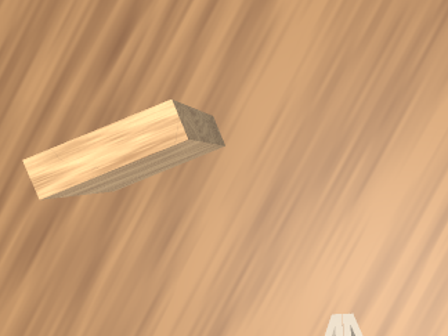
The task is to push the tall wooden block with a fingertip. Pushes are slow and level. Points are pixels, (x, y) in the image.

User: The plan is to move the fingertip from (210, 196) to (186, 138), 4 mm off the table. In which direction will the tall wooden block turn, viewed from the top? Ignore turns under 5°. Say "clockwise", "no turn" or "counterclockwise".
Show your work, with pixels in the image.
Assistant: In the image, it goes mostly up.
The center of mass is at (138, 152). Projected to the push's height, it's at (161, 153).
The push's line passes right of the center of mass.
Pushing up, right of the center of mass, turns it counterclockwise.
Answer: counterclockwise
